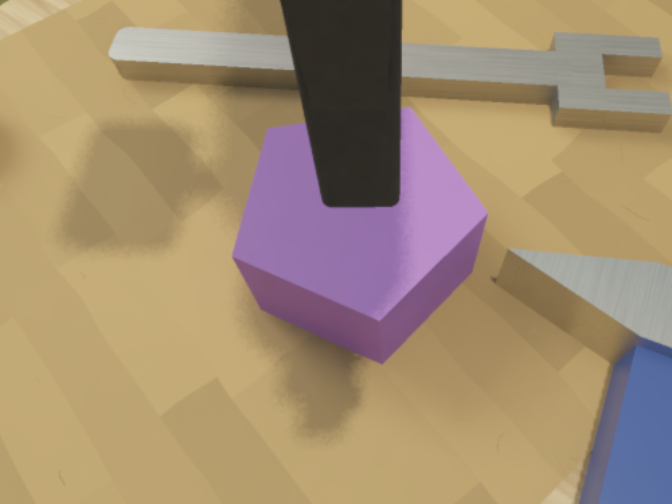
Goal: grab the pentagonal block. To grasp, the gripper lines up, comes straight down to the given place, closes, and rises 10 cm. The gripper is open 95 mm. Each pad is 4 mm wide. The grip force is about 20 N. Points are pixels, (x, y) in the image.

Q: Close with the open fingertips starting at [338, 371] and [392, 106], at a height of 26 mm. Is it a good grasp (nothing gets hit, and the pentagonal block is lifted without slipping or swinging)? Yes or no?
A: Yes
